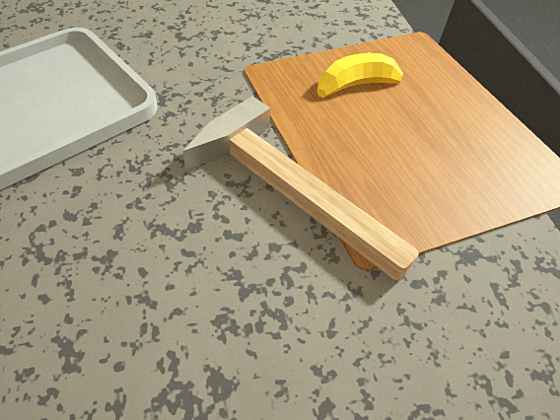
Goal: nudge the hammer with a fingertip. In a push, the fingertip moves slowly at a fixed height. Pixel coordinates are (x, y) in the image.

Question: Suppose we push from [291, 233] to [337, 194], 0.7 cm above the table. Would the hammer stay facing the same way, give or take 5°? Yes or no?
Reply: No
